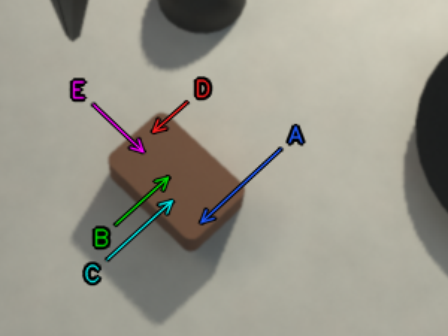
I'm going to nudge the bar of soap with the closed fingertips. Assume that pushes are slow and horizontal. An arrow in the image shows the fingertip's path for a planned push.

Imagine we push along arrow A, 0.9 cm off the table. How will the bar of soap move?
It slides, and turns clockwise by about 35° (seen from above).
